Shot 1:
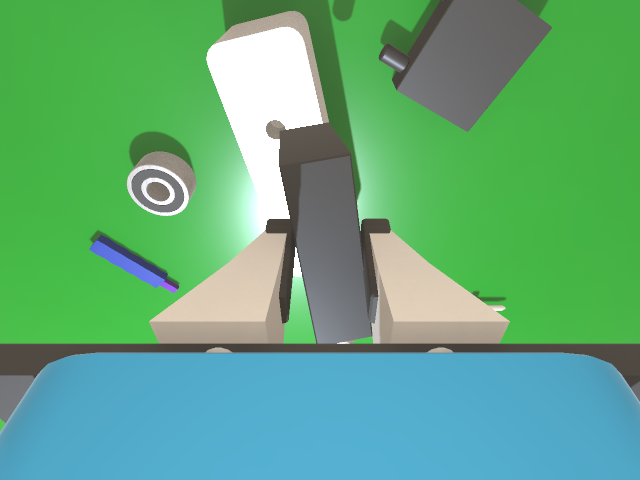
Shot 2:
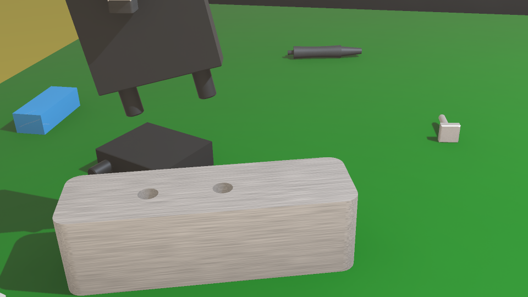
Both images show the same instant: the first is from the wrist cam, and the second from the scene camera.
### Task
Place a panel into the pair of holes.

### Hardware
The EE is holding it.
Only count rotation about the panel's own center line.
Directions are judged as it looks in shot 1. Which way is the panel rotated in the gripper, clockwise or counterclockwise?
Counterclockwise
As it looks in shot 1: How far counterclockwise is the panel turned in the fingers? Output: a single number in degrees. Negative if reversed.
9
